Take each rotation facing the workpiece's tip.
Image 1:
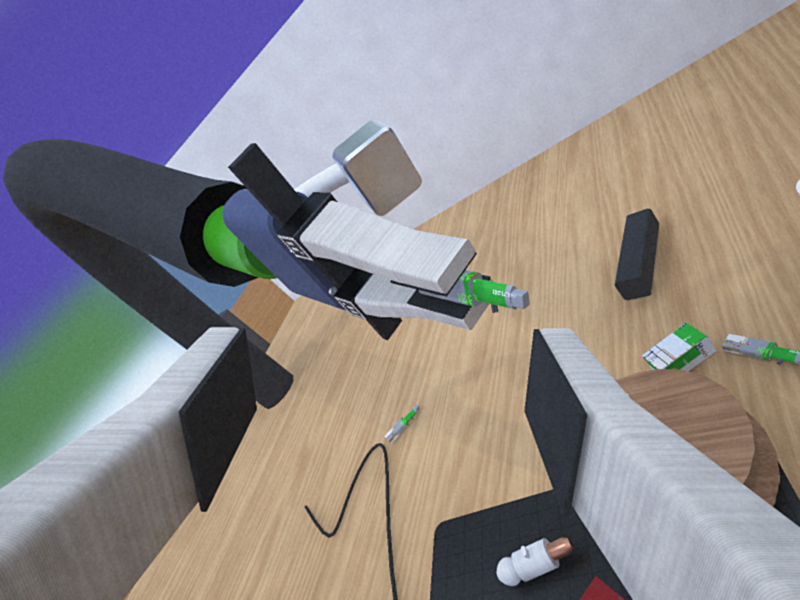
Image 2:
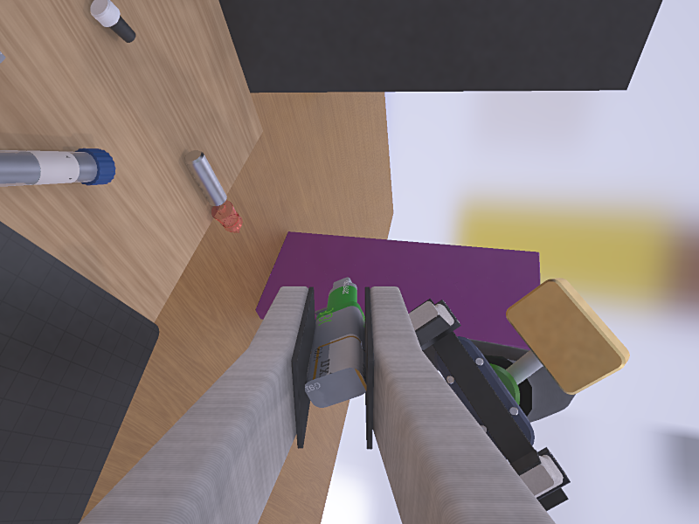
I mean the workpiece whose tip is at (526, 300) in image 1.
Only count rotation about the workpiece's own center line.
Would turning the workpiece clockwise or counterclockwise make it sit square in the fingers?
counterclockwise
